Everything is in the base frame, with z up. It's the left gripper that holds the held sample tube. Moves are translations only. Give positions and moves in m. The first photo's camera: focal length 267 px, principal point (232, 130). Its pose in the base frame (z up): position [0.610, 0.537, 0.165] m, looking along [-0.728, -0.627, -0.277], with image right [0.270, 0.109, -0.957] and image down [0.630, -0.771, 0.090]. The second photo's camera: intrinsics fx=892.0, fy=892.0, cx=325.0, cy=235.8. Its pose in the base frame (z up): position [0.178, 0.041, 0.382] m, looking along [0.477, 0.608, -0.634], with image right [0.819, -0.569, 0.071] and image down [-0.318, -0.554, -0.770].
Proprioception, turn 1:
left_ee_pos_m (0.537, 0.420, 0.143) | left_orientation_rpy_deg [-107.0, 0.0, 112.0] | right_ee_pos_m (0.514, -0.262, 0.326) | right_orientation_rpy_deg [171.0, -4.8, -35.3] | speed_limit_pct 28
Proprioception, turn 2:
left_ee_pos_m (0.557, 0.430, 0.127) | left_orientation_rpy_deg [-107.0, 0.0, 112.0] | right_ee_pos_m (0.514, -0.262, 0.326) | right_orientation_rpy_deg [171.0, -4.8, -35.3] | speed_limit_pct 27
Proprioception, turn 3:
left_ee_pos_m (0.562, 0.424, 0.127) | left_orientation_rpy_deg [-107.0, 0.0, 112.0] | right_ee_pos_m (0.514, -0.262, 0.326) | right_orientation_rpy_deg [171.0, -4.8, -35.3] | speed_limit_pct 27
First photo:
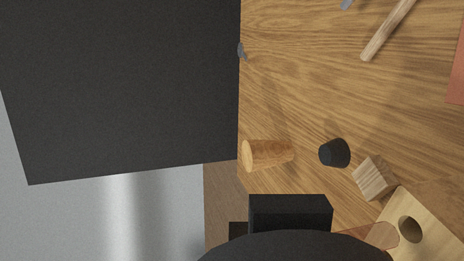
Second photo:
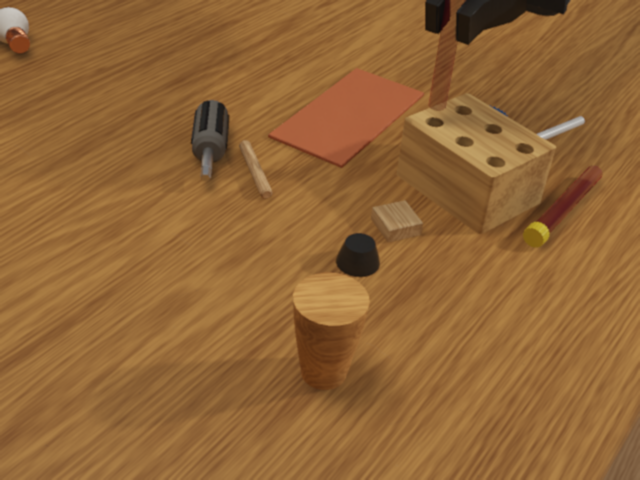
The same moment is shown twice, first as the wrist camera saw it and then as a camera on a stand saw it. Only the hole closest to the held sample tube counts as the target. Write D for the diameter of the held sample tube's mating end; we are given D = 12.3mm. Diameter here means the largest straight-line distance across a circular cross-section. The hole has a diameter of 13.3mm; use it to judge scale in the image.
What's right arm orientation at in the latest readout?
[171.0, -4.8, -35.3]
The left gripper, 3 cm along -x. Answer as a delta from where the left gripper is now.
(-0.030, 0.000, 0.000)
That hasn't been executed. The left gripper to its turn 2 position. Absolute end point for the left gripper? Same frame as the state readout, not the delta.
(0.557, 0.430, 0.127)
